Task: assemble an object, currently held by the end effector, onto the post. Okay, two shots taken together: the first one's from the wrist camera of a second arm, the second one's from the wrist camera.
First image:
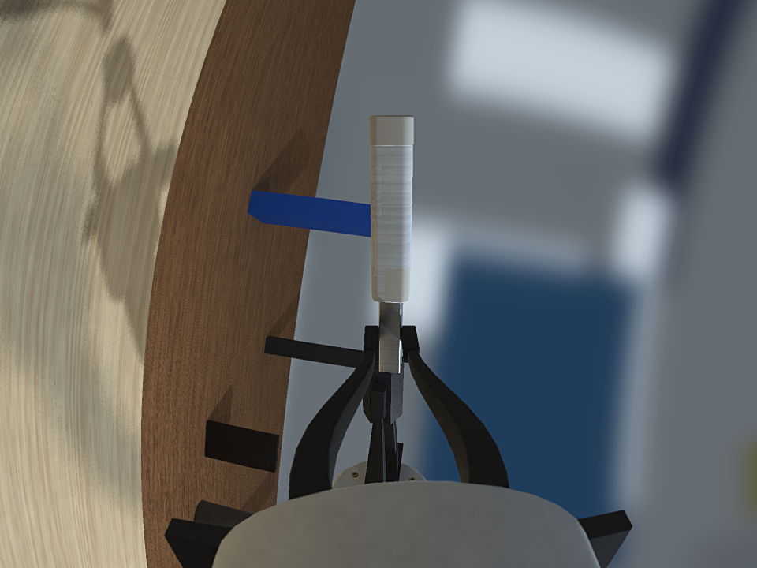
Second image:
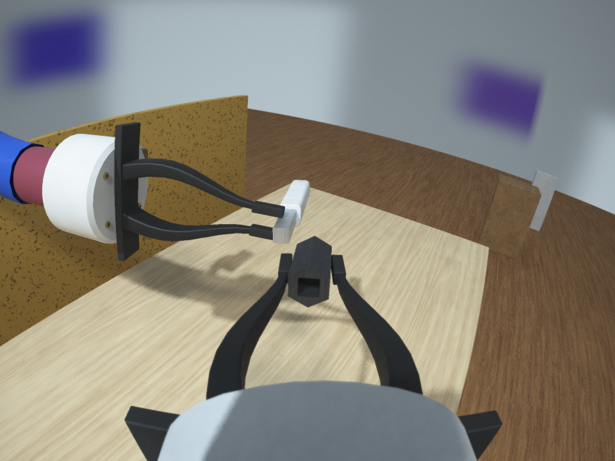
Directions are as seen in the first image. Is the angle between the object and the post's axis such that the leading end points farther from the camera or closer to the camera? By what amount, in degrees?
0.0°
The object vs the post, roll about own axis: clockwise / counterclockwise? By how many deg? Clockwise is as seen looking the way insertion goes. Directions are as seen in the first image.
0.6° clockwise
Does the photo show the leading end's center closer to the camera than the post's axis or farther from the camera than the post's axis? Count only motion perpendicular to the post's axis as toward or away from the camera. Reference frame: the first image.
Farther
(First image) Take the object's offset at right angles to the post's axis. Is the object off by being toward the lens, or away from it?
Away from the lens, 20 mm.
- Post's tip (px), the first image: (390, 366)
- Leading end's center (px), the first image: (382, 358)
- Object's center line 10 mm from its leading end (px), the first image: (382, 374)
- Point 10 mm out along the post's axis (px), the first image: (390, 384)
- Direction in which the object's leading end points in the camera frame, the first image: [0.00, -0.93, -0.38]
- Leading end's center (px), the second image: (314, 253)
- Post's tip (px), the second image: (280, 235)
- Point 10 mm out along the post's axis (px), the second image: (278, 242)
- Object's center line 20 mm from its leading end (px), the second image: (311, 271)
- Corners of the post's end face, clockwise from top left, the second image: (272, 227), (289, 228), (289, 244), (272, 243)
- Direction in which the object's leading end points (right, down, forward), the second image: [0.08, -0.36, 0.93]
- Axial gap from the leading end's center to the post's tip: 8 mm
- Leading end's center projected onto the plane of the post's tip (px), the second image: (315, 247)
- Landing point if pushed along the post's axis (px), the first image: (382, 344)
